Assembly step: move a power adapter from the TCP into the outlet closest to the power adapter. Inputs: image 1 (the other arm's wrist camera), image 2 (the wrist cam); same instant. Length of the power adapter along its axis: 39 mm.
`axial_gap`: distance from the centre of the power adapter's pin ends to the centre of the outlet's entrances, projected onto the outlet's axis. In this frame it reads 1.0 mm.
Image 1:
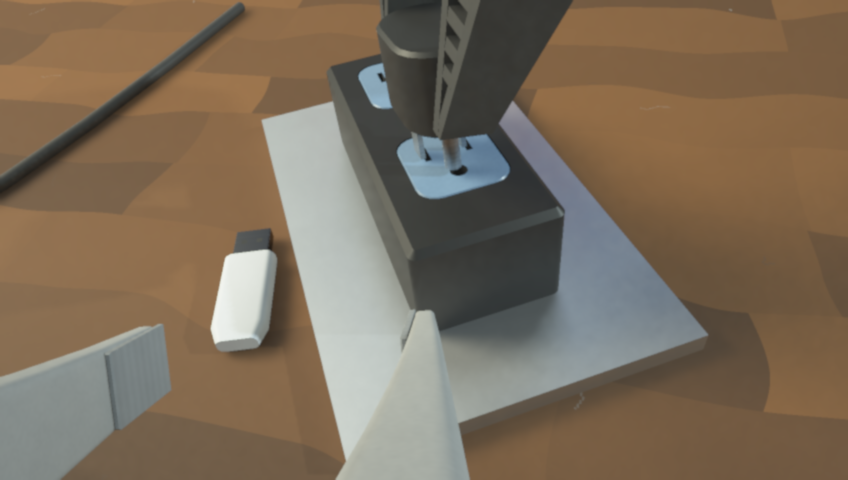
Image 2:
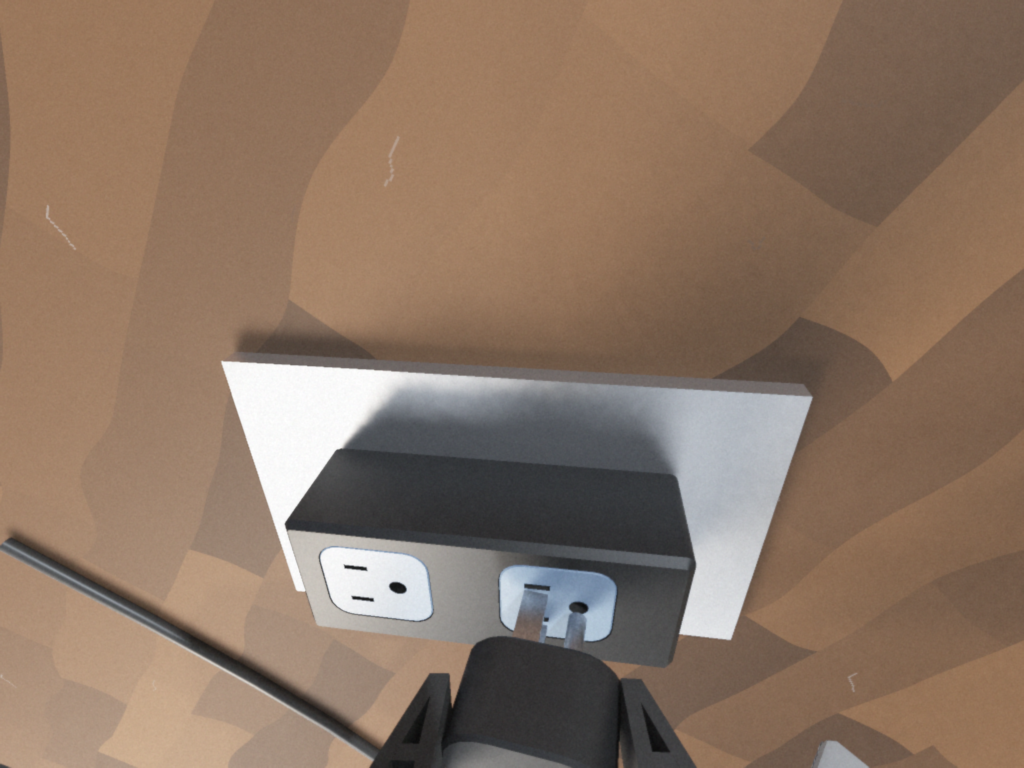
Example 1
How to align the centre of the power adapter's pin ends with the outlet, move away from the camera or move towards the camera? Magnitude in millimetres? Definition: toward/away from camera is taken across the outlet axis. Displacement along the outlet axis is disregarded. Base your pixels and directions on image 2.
towards, 1.5 mm
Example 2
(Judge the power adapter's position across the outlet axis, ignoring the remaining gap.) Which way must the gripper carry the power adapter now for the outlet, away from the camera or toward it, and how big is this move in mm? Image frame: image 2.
Toward the camera, 1.5 mm.
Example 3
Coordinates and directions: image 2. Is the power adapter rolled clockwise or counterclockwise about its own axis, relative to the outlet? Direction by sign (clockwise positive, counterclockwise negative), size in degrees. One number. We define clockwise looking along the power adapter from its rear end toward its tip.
-1
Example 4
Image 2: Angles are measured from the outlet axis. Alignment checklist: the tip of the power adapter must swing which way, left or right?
left
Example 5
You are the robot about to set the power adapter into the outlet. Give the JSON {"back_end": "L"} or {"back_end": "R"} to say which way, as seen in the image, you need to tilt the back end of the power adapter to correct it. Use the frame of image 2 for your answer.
{"back_end": "R"}
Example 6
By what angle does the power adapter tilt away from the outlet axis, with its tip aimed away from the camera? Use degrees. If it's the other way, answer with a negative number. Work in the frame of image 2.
0
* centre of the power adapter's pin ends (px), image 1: (446, 157)
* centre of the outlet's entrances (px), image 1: (451, 158)
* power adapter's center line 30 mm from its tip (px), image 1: (433, 58)
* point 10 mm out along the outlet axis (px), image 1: (449, 130)
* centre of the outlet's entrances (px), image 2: (556, 605)
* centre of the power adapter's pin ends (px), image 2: (555, 612)
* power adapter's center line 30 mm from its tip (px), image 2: (532, 734)
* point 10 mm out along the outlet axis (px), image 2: (553, 640)
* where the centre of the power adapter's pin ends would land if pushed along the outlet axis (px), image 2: (555, 609)
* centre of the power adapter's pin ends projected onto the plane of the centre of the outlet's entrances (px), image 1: (446, 159)
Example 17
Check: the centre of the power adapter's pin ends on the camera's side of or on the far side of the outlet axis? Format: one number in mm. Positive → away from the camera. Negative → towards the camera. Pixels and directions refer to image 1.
-0.4
